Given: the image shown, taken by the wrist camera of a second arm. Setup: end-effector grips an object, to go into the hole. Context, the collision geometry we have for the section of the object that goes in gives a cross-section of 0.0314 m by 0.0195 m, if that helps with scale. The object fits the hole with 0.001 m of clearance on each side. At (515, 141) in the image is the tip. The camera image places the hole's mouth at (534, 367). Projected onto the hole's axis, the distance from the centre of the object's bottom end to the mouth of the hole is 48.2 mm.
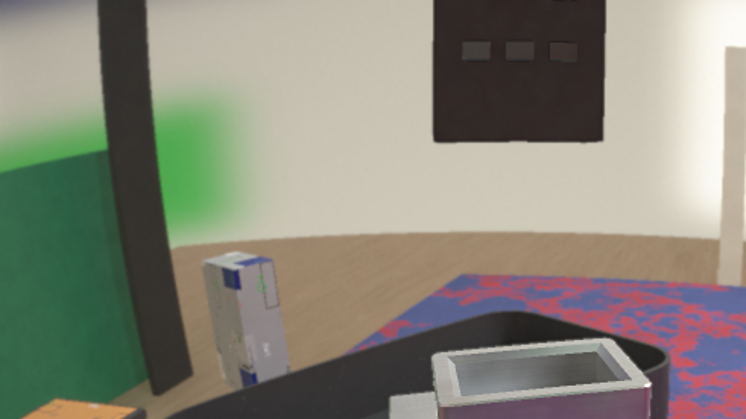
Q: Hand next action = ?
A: Tilt the object's tail end 2 degrees left and 3 degrees towards the camera, pivoting on its tip. Turn it 4 degrees counterclockwise, as seen from its tail end. Move the object 2.4 mm right. Then slide it straight in.
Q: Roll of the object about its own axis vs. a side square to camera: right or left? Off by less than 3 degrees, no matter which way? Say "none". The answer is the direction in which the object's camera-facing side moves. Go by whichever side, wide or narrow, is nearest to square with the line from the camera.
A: Right
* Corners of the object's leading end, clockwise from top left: (432, 142), (603, 142), (585, 143), (436, 143)
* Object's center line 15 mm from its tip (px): (515, 67)
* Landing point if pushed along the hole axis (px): (523, 368)
